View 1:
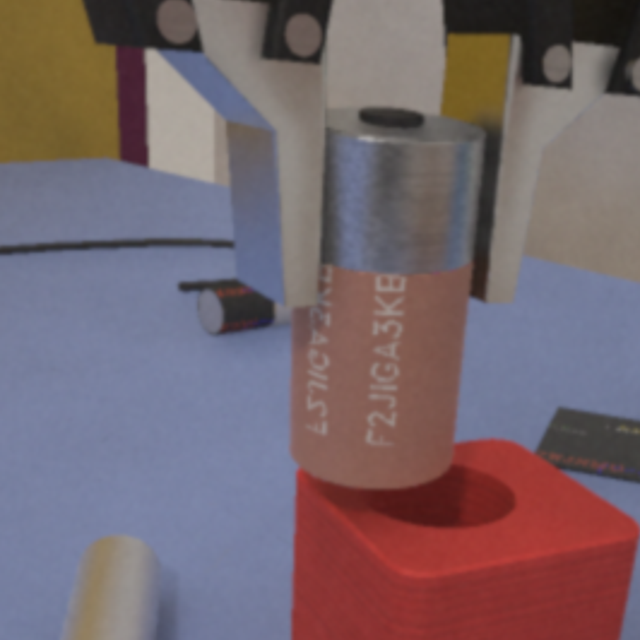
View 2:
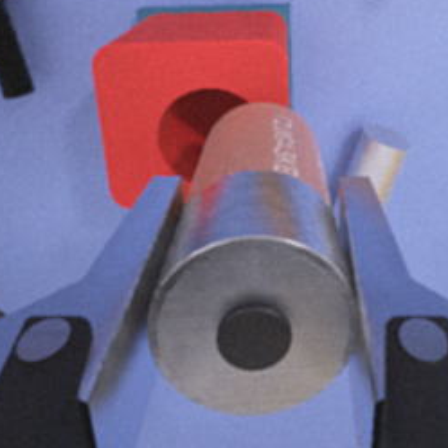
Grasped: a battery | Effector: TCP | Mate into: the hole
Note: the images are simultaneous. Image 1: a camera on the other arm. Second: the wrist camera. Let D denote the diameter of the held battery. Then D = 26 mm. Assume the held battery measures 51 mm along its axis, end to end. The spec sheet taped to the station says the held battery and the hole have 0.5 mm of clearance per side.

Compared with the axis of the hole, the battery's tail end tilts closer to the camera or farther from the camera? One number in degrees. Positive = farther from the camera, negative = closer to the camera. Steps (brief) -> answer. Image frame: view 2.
Tip at (261, 155)
50 mm back along its center line: (254, 332)
If it were straight, that would be at (241, 351)
The difference has a component of 19.9 px closer to the camera
At about 6.59 px/mm, that's 19.9 / 6.59 = 3.0 mm
Its tail end leans asin(3.0 / 50) = 3° that way, so its tip points farther from the camera
Answer: -3

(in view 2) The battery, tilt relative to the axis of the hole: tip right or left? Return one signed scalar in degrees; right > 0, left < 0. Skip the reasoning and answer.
-1

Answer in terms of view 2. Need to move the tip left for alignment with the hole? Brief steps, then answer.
Tip at (261, 155), hole at (212, 139)
Gap along the axis ≈ 8.7 mm
Pushed straight in, it lands at (263, 138)
Its miss has a component of 50.1 px right
Scale that way ≈ 4.04 px/mm
Offset = 50.1 / 4.04 = 12.4 mm
Answer: Yes
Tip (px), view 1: (371, 452)
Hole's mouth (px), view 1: (436, 492)
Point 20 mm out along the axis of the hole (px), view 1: (447, 379)
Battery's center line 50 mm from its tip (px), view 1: (391, 122)
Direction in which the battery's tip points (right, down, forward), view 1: [-0.08, 0.87, 0.49]
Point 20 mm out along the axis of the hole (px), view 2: (196, 182)
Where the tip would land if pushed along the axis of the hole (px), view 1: (368, 502)
